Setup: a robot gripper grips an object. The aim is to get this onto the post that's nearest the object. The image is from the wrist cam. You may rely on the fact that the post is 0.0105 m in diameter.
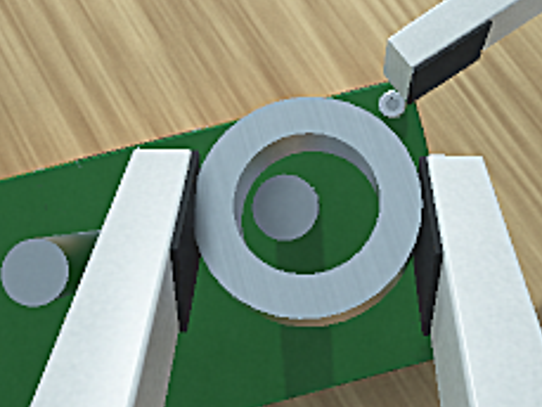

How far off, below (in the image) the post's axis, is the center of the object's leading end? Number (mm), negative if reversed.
+1.1

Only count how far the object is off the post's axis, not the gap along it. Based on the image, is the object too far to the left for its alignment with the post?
No

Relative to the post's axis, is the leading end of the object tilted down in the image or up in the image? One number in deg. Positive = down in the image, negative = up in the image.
+18
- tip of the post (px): (285,207)
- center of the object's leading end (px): (310,215)
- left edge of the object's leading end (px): (203,217)
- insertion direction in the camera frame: [-0.02, 0.12, 0.99]
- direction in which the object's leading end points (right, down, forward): [0.04, 0.41, 0.91]
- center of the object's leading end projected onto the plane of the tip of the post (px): (312,213)
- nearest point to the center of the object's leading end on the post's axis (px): (279,208)
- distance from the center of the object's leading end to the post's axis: 4.5 mm
